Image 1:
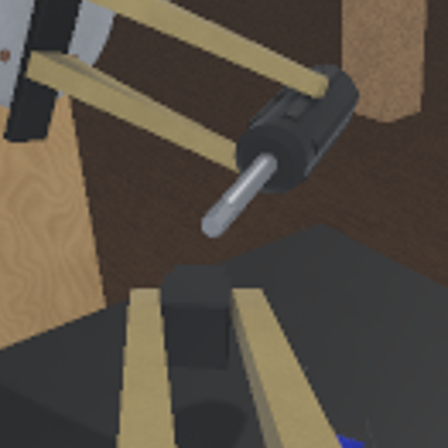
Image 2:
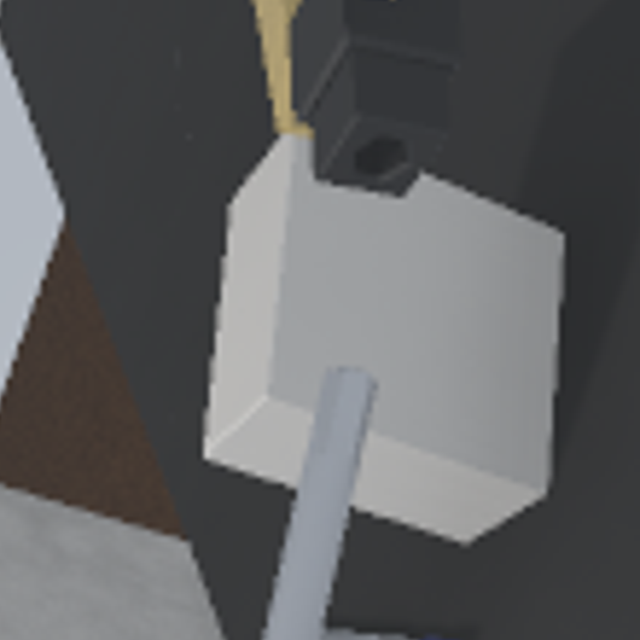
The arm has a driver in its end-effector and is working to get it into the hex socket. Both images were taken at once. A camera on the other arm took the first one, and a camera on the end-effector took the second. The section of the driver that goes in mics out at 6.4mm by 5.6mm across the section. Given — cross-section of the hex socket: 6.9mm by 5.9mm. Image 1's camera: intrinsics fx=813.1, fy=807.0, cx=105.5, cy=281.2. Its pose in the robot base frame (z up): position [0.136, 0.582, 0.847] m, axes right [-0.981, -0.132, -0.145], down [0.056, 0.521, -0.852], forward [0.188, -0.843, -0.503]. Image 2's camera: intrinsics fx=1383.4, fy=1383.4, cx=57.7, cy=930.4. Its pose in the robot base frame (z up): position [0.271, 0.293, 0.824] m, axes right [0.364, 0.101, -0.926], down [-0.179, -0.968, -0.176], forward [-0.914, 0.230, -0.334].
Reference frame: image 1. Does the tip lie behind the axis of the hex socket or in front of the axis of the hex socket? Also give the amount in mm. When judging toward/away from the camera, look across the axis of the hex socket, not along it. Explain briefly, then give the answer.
Image 1: tip at (211, 227), hex socket at (199, 289)
Image 2: tip at (352, 374), hex socket at (381, 160)
Let g be the gap along the axis, d the offset away from image 1's camera, and s the offset to the right in image 1
s ≈ 1.3 mm
In image 1 it looks 16.1 mm out along the axis: 0.42 g - 0.91 d + 0.01 s = 16.1
In image 2 it looks 21.2 mm out along the axis: 0.78 g + 0.28 d + 0.55 s = 21.2
Solving: g = 28.0 mm, d = -4.8 mm
Answer: 4.8 mm in front
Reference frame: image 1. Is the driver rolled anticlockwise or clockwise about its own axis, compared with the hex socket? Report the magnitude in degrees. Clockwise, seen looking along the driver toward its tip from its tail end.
Can't tell exactly from this view: somewhere between 6° clockwise and 22° anticlockwise. A closer look or another angle would help.
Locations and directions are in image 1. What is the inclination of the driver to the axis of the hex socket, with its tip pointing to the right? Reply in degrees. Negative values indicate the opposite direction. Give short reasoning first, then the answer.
Tip at (211, 227)
50 mm back along its center line: (274, 154)
If it were straight, that would be at (216, 172)
The difference has a component of 55.4 px to the right
At about 3.3 px/mm, that's 55.4 / 3.3 = 16.8 mm
Its tail end leans asin(16.8 / 50) = 20° that way, so its tip points to the left
Answer: -20
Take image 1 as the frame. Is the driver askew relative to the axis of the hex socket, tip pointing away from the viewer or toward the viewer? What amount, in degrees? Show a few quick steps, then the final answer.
Tip at (211, 227)
50 mm back along its center line: (274, 154)
If it were straight, that would be at (216, 172)
The difference has a component of 25.8 px toward the viewer
At about 3.16 px/mm, that's 25.8 / 3.16 = 8.2 mm
Its tail end leans asin(8.2 / 50) = 9° that way, so its tip points away from the viewer
Answer: 9° away
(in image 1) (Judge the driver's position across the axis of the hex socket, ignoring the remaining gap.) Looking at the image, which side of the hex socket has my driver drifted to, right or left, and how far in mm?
Right, 1.3 mm
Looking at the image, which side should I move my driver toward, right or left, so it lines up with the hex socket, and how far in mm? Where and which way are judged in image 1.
Left, 1.3 mm
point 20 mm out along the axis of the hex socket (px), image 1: (202, 256)
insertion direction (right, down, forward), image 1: [-0.15, 0.41, -0.90]
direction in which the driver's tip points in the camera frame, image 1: [-0.48, 0.49, -0.73]
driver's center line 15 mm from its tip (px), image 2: (322, 505)
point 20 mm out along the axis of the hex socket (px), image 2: (391, 310)
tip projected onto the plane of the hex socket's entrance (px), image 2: (338, 162)
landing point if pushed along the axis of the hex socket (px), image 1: (207, 270)
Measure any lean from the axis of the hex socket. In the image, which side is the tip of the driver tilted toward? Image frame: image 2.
Right
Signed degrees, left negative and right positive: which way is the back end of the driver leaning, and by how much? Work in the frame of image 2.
-17°
